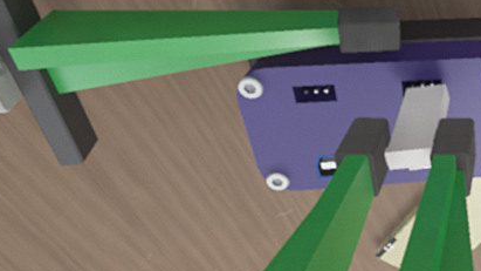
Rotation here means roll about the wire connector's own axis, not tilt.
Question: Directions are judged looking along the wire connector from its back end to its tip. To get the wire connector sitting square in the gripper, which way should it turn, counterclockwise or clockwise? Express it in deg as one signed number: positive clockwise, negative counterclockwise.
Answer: 8

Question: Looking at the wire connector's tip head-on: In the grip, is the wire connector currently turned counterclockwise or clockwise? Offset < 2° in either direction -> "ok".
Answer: clockwise
